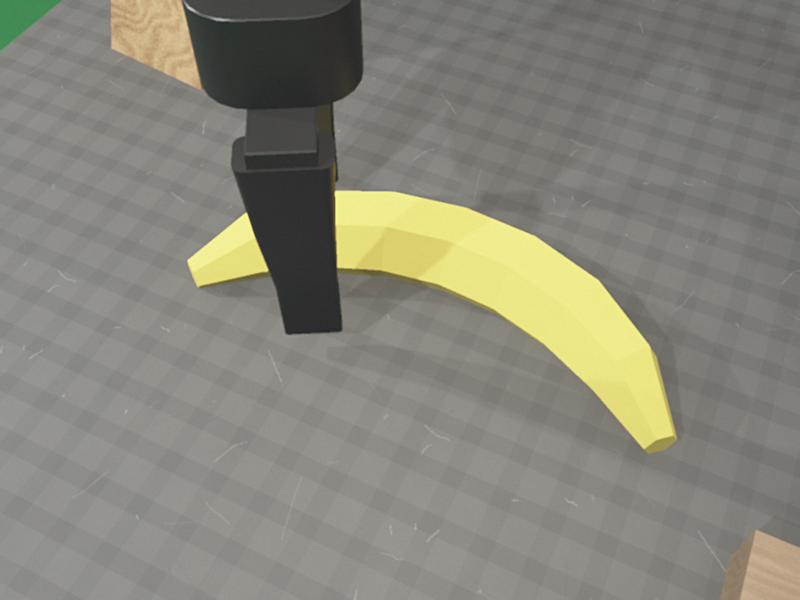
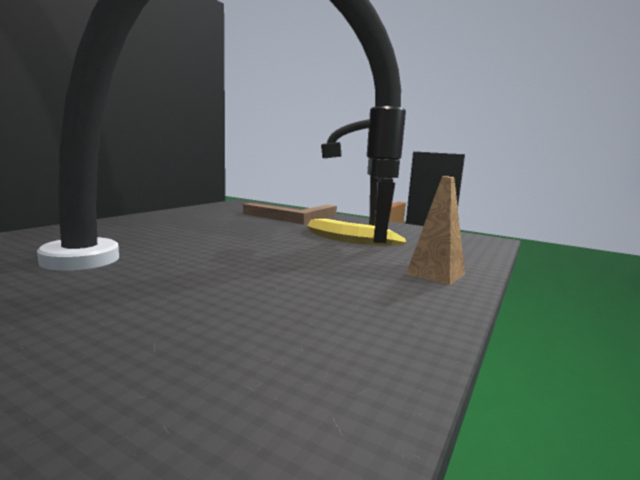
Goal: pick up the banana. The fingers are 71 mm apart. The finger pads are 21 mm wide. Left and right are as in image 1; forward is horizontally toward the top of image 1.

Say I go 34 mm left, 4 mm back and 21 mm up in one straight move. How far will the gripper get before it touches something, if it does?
All the way
